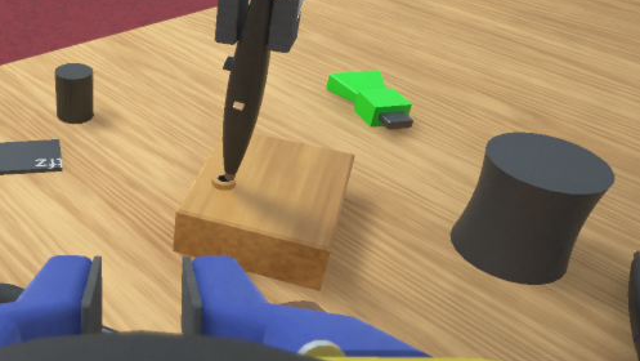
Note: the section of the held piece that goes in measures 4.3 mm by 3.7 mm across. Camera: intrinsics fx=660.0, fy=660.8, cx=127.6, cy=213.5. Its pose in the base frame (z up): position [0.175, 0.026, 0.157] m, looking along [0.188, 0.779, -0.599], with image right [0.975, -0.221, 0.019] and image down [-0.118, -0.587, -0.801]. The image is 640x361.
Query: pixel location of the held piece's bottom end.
(229, 178)

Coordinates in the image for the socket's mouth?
(224, 178)

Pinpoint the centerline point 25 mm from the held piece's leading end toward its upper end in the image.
(238, 130)

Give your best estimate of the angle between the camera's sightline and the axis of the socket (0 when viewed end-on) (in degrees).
57°

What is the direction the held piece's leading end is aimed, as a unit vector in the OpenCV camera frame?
[0.01, 0.60, 0.80]

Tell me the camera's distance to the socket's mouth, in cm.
24.8 cm

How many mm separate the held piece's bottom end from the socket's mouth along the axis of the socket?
1.3 mm

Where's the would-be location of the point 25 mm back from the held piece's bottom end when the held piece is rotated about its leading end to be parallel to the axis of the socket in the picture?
(237, 118)

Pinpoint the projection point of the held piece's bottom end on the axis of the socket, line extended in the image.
(224, 175)

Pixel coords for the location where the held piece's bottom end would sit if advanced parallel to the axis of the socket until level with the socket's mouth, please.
(229, 181)

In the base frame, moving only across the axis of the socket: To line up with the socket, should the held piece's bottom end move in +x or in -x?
-x

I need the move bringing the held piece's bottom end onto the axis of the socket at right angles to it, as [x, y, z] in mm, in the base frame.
[-1.2, 2.1, 0.0]

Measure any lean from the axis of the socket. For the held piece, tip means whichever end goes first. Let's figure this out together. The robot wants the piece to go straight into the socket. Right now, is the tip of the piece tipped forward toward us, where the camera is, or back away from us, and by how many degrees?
Back away from us, 17 degrees.

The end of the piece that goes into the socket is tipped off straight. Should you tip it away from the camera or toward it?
toward

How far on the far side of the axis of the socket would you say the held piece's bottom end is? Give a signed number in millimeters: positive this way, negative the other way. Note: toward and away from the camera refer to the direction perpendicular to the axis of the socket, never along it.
-1.5

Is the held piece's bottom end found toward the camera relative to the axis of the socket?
Yes

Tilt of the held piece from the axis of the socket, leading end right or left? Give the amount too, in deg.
Left, 2°

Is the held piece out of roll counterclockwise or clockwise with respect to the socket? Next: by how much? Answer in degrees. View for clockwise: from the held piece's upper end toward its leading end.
Unclear from this view: probably between 34° clockwise and 14° counterclockwise. A closer look or another angle would help.

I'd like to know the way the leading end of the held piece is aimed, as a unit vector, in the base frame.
[0.09, 0.27, -0.96]
